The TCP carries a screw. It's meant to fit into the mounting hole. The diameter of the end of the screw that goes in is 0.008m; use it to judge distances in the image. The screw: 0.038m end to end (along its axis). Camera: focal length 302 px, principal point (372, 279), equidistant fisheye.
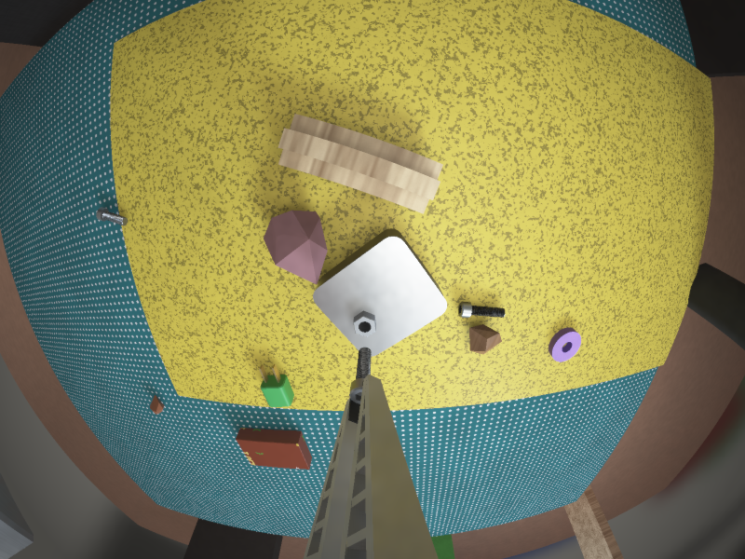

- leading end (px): (365, 351)
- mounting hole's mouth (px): (364, 327)
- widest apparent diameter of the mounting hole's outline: 13 px
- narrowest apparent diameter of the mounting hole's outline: 11 px
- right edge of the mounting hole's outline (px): (371, 327)
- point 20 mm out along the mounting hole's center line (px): (363, 343)
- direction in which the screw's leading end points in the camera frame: [0.03, -0.39, 0.92]
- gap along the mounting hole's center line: 28.1 mm
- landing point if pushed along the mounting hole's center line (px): (366, 327)
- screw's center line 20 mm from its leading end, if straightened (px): (363, 372)
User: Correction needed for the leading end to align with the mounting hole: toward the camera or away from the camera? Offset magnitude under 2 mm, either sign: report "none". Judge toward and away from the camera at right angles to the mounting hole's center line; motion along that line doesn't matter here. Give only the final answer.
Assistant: none
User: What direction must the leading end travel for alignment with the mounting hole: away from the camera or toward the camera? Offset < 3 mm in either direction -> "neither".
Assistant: neither
